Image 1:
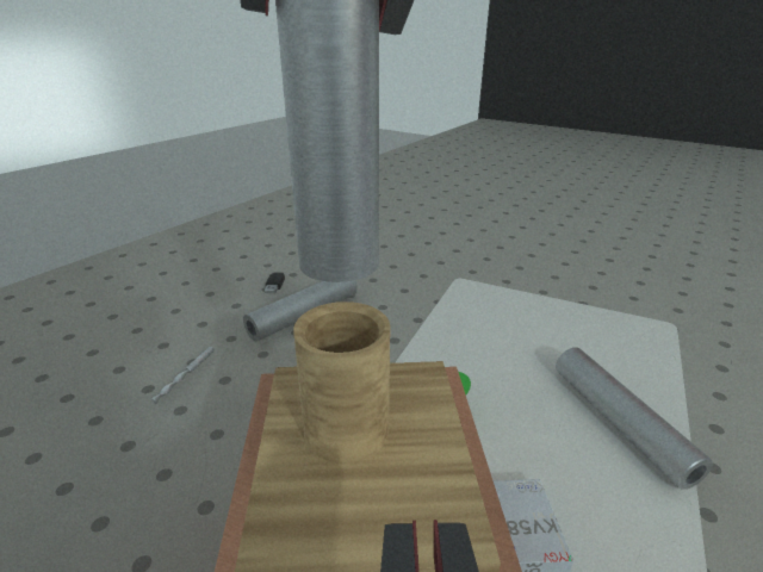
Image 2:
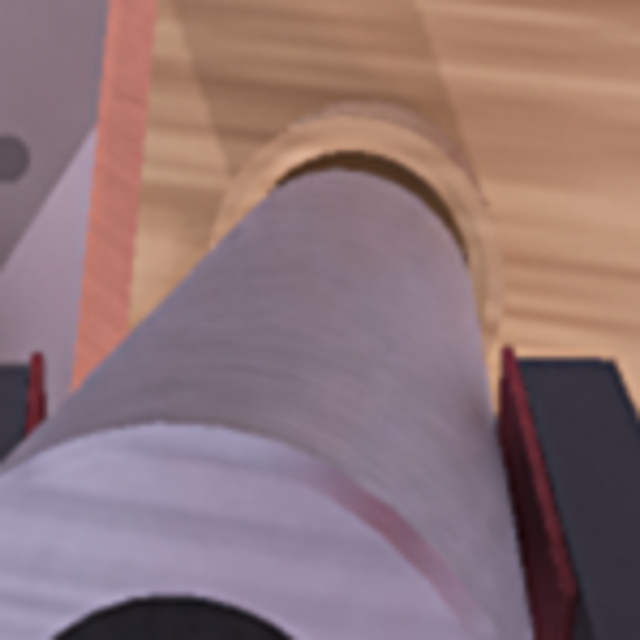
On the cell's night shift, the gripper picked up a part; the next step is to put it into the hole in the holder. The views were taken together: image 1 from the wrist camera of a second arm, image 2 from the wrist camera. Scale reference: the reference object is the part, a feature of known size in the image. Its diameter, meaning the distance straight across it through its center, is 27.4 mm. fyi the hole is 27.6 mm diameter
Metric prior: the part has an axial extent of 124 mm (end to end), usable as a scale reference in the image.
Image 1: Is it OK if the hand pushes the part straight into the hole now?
Yes. It's lined up and straight, so guide it straight in.
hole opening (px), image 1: (342, 326)
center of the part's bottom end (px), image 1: (339, 263)
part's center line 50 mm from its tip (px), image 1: (332, 110)
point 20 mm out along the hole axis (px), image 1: (340, 279)
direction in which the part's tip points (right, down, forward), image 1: [0.00, 0.87, 0.49]
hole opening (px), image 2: (354, 271)
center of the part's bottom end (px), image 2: (345, 306)
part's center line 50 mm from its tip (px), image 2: (314, 408)
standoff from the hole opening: 26.3 mm
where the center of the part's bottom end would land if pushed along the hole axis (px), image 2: (355, 272)
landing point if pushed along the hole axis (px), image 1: (342, 326)
